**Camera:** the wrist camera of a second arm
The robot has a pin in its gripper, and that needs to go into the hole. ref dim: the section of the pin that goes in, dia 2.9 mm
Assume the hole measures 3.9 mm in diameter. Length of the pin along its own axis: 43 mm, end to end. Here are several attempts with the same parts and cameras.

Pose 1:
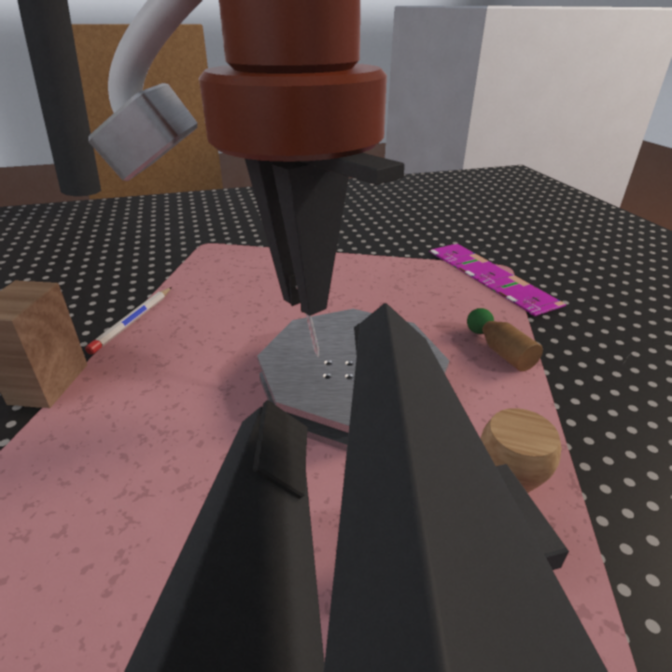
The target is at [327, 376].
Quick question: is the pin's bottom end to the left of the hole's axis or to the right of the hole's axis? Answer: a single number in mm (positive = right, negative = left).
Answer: -5.2

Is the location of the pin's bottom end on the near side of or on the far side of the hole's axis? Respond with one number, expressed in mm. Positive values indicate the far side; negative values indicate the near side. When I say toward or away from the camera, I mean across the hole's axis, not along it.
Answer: -4.8

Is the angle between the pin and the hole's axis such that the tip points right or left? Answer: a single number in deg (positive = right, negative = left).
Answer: 12
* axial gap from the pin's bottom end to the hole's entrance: 17.7 mm

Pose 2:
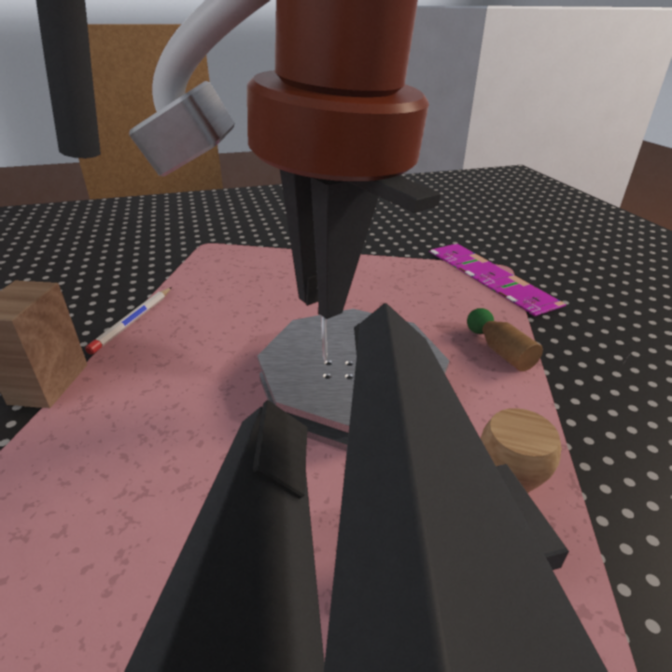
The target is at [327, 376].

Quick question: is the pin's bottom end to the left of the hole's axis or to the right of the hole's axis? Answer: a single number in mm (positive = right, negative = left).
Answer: -1.4

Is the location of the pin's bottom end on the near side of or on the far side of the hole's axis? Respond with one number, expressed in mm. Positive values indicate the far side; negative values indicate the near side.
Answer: -4.8

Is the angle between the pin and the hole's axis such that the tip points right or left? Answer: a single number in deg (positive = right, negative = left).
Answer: 2
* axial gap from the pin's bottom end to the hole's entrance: 14.0 mm

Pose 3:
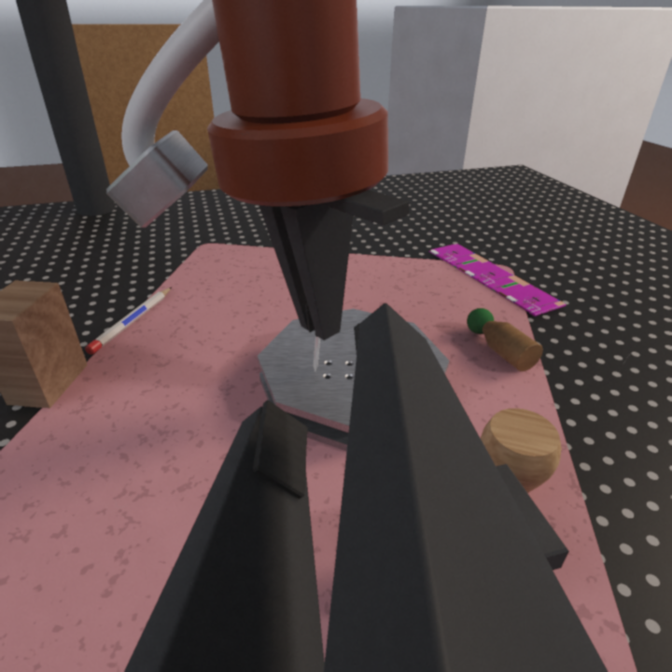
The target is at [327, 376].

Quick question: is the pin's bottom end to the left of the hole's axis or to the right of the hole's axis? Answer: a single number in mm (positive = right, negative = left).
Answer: -7.5

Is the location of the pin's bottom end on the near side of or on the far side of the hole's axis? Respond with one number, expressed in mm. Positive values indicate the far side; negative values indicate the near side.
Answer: 4.6

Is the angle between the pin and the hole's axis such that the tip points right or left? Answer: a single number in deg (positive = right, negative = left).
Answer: -5
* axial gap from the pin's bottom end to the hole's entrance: 0.2 mm

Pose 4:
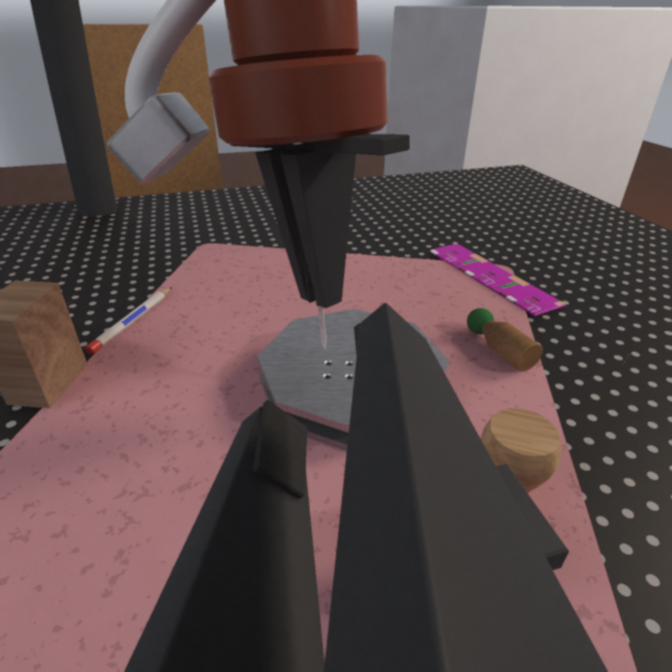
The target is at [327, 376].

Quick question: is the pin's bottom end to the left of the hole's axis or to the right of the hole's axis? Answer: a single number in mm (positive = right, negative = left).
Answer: -1.5

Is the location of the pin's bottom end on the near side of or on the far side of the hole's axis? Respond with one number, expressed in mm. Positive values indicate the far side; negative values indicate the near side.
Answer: 2.5

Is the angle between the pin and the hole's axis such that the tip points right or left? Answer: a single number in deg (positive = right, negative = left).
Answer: 5
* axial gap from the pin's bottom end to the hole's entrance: 18.3 mm

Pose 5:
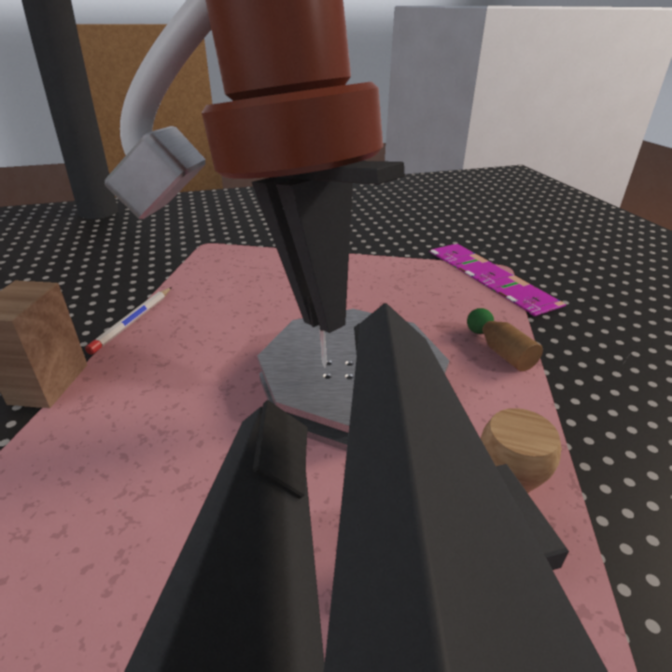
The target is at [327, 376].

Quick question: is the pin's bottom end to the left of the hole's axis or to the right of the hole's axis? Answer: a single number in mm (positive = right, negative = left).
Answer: -1.6

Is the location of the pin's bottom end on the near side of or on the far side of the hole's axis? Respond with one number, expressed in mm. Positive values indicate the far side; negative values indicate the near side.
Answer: -1.6

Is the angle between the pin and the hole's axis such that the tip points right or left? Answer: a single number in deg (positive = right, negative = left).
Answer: 3
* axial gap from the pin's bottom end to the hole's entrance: 7.4 mm

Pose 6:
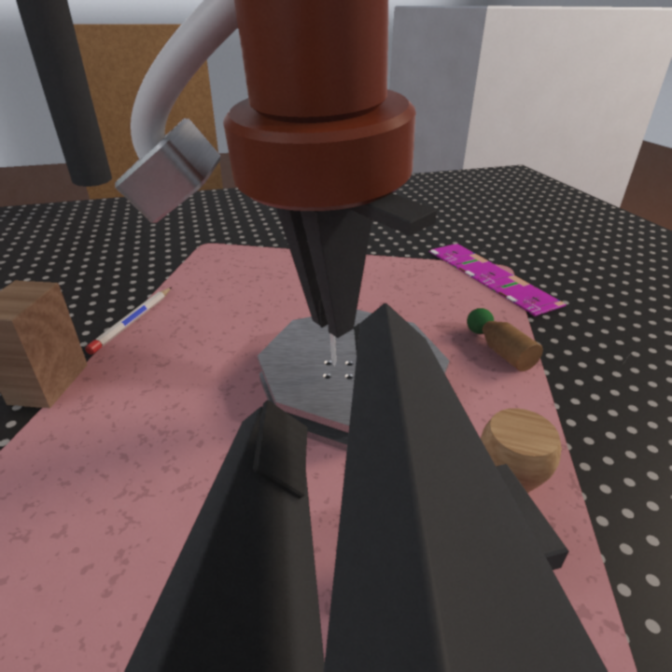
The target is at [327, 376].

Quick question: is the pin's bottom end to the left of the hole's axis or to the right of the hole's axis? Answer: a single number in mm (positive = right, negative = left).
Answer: 4.1

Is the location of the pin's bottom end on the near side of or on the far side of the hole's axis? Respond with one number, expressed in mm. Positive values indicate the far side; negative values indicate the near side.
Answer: 3.6

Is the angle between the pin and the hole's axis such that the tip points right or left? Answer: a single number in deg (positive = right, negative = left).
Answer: 3
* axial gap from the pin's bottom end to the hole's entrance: 4.8 mm

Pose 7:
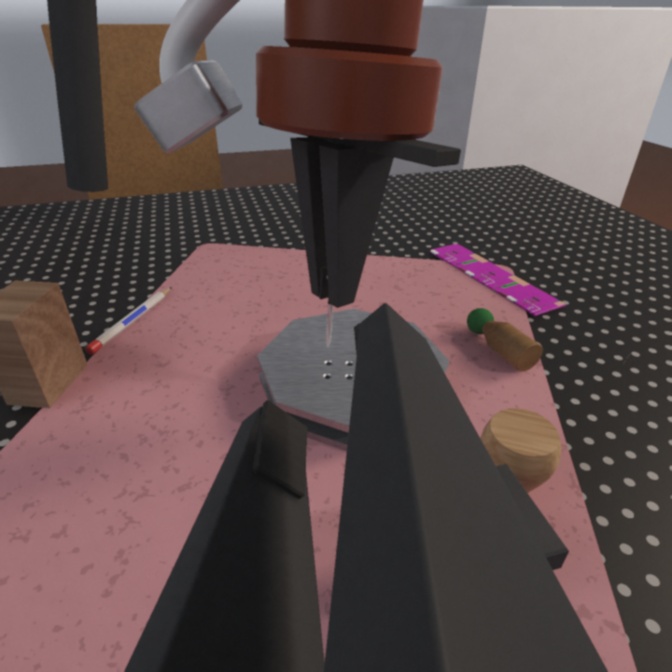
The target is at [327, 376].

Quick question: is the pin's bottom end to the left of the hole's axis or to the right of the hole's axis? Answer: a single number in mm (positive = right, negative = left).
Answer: 0.2

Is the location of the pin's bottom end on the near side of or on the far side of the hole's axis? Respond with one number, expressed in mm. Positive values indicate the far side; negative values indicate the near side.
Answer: -1.5

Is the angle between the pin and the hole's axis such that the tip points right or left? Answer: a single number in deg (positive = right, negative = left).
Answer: -4
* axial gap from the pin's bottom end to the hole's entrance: 22.4 mm

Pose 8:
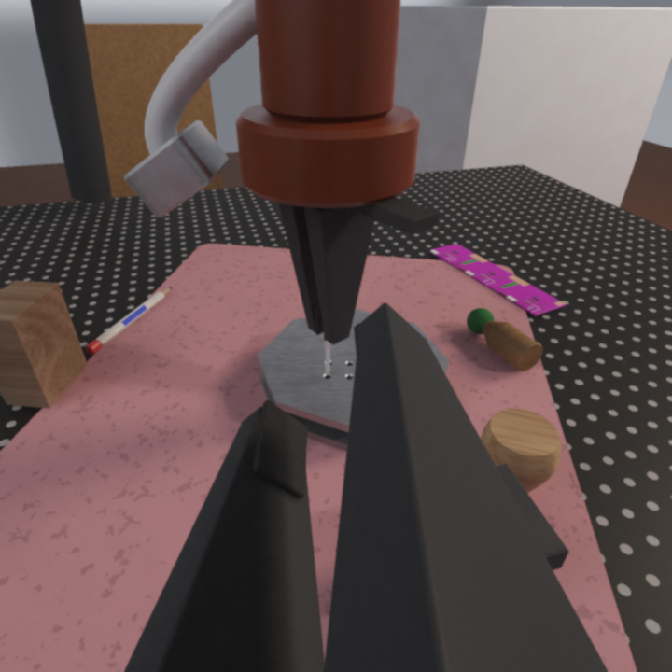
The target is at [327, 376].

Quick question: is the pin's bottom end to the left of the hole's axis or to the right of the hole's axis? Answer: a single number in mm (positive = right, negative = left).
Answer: 0.0

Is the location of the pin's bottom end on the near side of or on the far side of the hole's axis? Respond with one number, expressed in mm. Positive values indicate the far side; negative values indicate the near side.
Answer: 0.0

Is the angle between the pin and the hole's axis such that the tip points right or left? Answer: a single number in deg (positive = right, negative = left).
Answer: 0
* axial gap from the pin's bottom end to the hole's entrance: 0.2 mm
